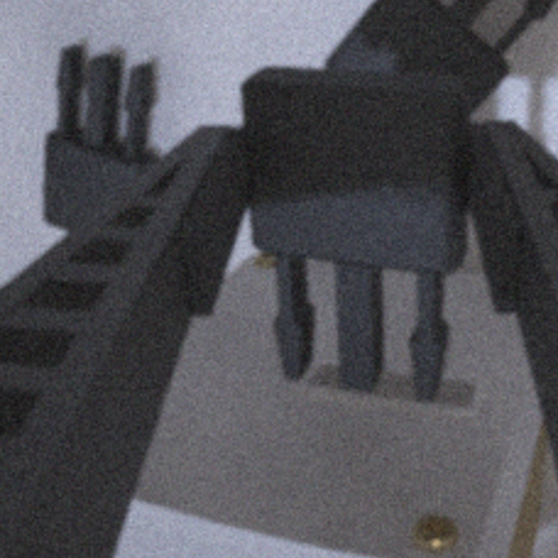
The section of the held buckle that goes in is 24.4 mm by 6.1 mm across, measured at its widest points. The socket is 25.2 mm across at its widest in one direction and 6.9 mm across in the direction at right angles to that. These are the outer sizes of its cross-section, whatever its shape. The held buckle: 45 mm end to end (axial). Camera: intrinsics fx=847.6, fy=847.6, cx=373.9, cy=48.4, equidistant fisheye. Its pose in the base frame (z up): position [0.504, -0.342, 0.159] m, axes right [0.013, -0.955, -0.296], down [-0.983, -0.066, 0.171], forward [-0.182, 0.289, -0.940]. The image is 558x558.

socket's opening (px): [392, 385]
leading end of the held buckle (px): [362, 379]
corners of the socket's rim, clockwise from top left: [322, 362], [478, 383], [468, 408], [306, 384]
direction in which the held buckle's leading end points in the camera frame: [0.02, 0.97, 0.24]
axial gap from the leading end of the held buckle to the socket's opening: 5.3 mm
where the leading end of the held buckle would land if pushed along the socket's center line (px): [363, 409]

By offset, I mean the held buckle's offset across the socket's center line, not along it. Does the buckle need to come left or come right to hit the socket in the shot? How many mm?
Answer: Right, 4.3 mm

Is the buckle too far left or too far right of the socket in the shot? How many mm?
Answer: Left, 4.3 mm

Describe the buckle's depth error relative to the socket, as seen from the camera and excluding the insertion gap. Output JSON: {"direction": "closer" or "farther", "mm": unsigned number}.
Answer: {"direction": "closer", "mm": 6.5}

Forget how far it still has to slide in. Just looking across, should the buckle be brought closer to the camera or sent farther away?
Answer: farther away

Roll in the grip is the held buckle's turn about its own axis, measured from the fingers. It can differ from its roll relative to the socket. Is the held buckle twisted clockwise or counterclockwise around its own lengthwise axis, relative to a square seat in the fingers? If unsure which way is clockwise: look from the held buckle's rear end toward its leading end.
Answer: clockwise

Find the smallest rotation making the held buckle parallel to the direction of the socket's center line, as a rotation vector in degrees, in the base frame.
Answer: [0, 4, 1]

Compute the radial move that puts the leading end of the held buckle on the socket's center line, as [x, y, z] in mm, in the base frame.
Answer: [0.1, -2.2, -7.5]

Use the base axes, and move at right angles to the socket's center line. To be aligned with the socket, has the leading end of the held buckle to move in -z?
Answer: yes

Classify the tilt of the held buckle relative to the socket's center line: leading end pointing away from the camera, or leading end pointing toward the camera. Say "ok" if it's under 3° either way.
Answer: away
